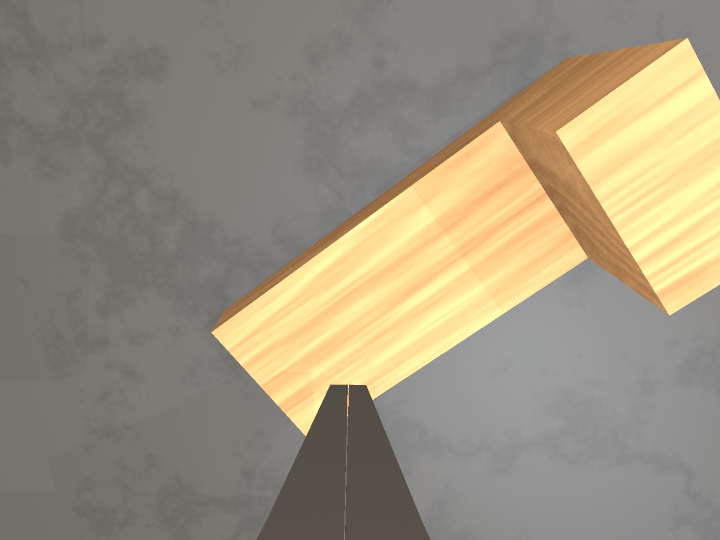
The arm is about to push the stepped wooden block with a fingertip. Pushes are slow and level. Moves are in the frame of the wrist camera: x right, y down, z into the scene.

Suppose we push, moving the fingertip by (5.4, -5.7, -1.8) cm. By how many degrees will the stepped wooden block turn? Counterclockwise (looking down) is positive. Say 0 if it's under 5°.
0

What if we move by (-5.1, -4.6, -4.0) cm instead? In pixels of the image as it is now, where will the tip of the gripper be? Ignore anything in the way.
(56, 208)

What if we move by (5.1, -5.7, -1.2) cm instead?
(566, 177)
